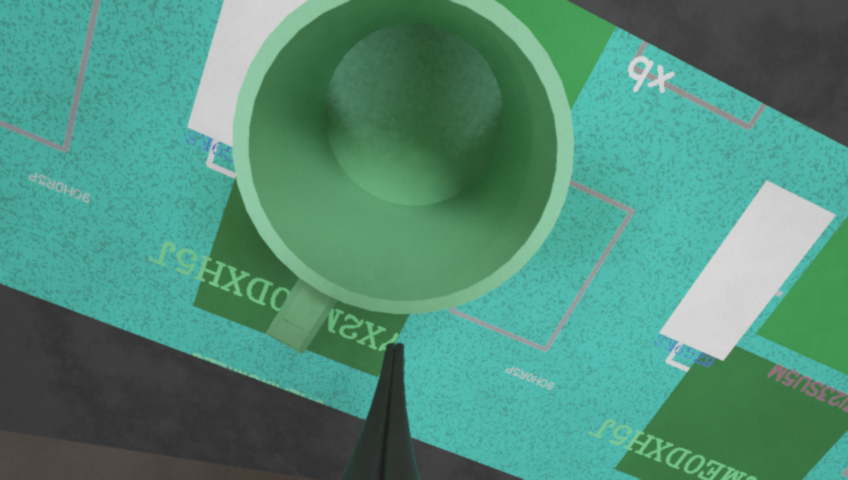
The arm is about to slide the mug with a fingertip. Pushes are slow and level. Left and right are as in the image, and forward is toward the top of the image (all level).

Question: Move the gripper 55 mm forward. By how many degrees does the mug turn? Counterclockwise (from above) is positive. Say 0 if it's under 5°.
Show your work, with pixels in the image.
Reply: The push goes from (395, 349) to (392, 171).
In the image, it goes mostly up.
The center of mass is at (400, 148). Projected to the push's height, it's at (394, 165).
The push's line passes through the center of mass.
Pushing up, through the center of mass, slides it with almost no turn.
Answer: 0

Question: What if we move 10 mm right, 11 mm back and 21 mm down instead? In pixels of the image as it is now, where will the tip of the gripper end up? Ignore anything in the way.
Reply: (427, 343)

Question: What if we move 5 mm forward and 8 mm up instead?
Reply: (393, 348)

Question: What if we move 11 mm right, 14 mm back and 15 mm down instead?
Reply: (430, 359)

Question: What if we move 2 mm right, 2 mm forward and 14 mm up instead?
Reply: (398, 370)

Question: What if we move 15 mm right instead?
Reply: (443, 349)

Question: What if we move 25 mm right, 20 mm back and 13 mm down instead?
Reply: (472, 378)

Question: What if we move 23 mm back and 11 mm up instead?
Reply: (394, 437)

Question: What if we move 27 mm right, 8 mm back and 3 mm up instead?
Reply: (483, 376)
